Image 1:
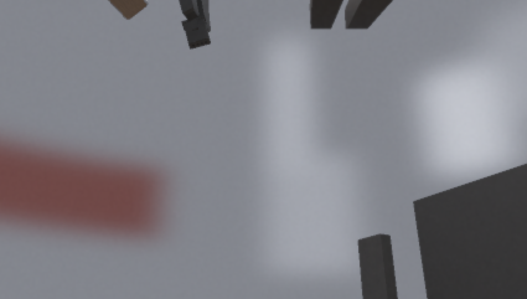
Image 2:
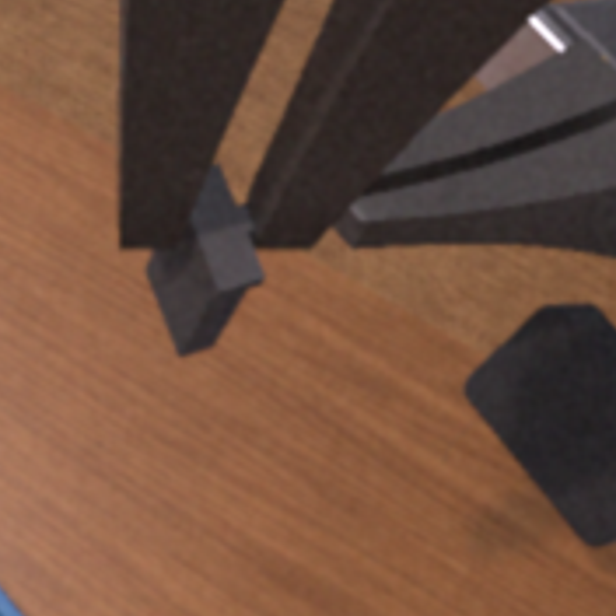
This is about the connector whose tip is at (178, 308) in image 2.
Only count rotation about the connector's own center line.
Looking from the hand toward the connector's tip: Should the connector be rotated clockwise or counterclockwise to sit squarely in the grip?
clockwise
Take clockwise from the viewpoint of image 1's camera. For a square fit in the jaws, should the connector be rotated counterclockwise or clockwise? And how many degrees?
counterclockwise, 18°
